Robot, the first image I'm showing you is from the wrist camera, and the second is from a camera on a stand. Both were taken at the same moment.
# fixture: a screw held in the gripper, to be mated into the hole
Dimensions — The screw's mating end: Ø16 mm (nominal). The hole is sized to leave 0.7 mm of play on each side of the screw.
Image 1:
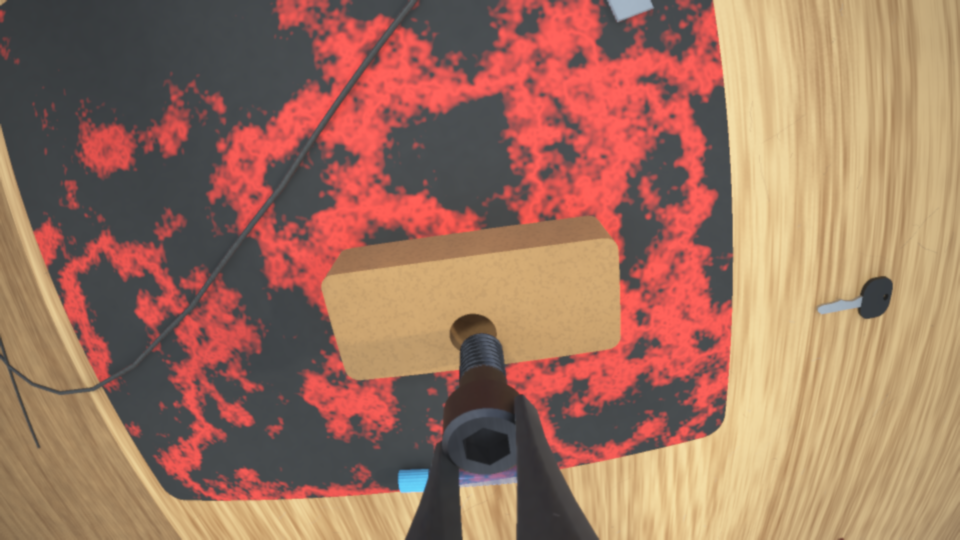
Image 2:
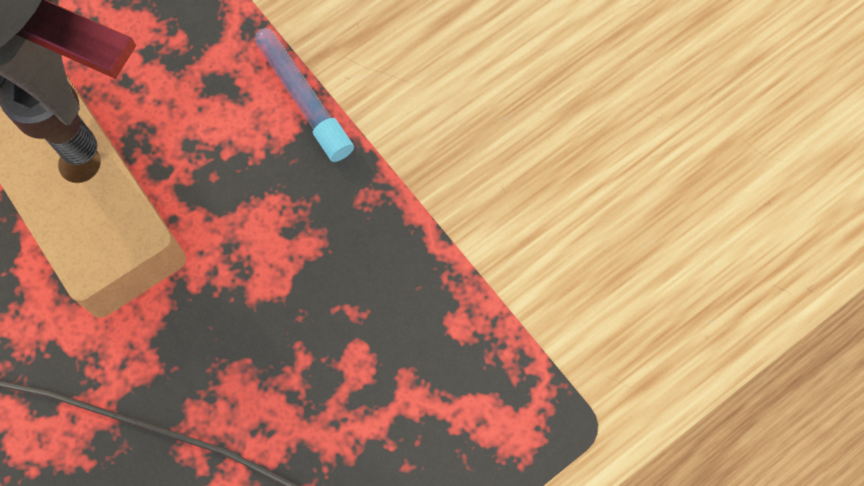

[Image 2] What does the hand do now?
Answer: Move the screw 1.5 mm left and 4.0 mm down in the image. Then slide it straight in.
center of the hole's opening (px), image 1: (473, 334)
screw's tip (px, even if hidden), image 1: (481, 351)
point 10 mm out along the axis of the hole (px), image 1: (473, 348)
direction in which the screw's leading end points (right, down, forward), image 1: [-0.01, -0.37, 0.93]
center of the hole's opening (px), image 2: (79, 163)
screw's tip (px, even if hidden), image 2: (78, 147)
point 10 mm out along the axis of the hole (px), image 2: (71, 153)
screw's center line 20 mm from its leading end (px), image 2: (61, 127)
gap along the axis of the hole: 6.5 mm
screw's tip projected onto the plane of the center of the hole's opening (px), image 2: (84, 153)
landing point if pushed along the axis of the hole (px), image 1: (480, 341)
